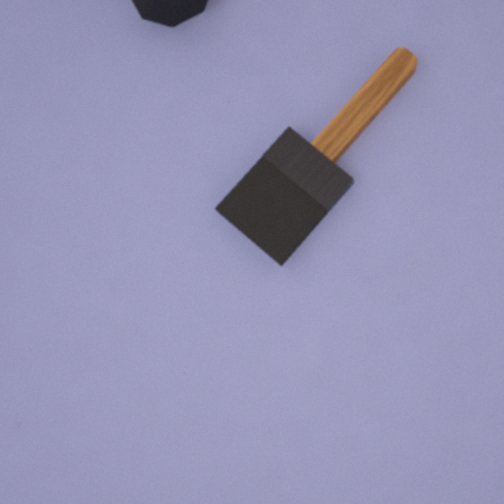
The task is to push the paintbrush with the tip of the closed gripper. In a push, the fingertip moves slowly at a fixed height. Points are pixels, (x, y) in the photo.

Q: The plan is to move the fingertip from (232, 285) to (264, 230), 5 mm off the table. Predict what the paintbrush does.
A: It slides along with almost no turn.
